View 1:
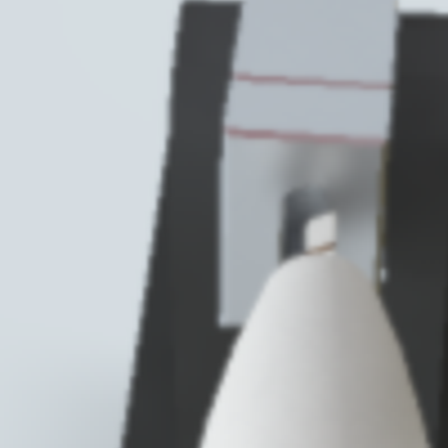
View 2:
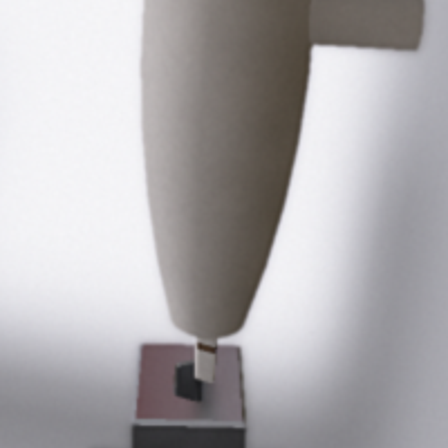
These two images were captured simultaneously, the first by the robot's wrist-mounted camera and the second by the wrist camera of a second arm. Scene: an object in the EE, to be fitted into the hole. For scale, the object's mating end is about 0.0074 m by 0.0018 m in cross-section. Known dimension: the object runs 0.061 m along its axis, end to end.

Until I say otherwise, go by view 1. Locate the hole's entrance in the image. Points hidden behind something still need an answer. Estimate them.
(301, 237)
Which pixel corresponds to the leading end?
(321, 254)
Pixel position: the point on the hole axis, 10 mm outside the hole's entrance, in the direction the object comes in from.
(290, 333)
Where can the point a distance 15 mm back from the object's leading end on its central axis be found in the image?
(316, 413)
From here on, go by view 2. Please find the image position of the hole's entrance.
(189, 379)
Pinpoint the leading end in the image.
(204, 363)
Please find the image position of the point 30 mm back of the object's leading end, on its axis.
(224, 66)
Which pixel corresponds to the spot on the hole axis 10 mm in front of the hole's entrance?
(191, 283)
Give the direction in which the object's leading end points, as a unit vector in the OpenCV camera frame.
[-0.05, 0.95, 0.30]
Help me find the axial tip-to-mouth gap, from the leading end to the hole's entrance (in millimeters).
2 mm
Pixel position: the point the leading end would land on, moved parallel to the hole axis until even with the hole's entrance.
(204, 379)
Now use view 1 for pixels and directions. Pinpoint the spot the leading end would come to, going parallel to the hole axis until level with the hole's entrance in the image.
(322, 238)
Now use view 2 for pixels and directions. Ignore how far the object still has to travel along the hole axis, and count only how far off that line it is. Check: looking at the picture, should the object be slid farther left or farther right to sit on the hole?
Farther left
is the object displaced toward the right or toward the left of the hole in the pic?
toward the right
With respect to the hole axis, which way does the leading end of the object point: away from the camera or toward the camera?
Away
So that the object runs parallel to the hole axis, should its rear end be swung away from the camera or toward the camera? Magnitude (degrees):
Away, 2.3°
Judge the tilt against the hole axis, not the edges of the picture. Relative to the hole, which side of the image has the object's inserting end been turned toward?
Left
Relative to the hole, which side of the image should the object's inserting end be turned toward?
Right
